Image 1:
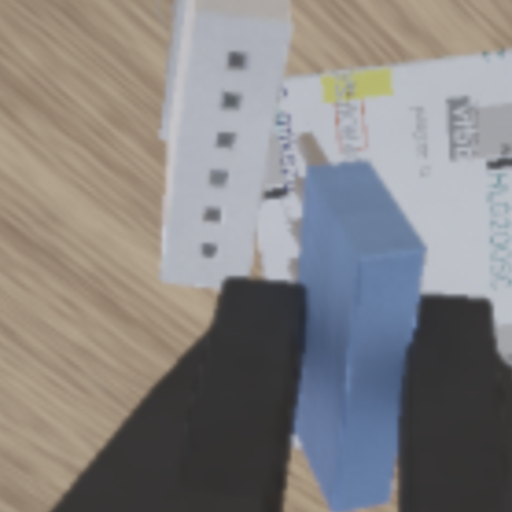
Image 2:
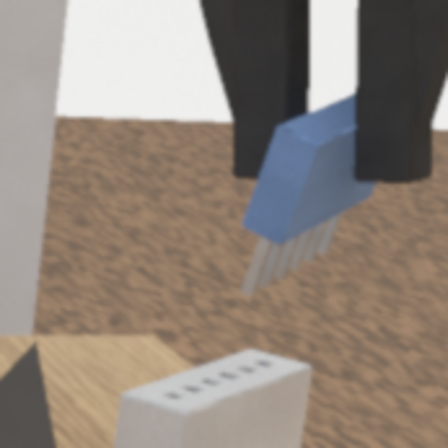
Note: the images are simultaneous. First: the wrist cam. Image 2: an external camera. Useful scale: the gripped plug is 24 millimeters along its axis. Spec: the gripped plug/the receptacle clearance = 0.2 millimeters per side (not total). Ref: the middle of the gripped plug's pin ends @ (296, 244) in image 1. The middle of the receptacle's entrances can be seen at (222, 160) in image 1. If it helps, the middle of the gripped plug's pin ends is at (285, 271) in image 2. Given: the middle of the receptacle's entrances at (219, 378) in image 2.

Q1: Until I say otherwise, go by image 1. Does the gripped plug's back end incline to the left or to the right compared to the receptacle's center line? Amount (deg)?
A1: 13° right

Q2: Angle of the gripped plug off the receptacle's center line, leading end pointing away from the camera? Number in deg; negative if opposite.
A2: -5

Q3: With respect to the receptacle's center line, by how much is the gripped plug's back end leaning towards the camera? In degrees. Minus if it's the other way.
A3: -5

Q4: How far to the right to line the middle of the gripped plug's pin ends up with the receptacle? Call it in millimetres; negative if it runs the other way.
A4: -7.5

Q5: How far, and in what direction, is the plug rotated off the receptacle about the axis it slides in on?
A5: 6 degrees counterclockwise

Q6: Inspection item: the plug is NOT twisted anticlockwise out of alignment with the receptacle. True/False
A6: False

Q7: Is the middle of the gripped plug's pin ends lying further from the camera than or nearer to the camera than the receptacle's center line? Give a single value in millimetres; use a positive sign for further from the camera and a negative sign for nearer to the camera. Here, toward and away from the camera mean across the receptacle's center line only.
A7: 1.1

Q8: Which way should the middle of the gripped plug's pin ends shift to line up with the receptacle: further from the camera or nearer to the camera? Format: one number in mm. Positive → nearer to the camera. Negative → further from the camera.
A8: 1.1
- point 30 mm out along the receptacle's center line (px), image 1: (226, 310)
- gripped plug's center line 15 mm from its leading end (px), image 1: (343, 333)
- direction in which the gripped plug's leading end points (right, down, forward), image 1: [-0.39, -0.50, 0.78]
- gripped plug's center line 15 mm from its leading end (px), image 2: (322, 173)
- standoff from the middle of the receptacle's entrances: 17.4 mm
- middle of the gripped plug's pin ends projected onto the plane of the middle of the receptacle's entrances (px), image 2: (267, 391)
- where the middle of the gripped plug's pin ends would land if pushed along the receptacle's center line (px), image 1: (286, 164)
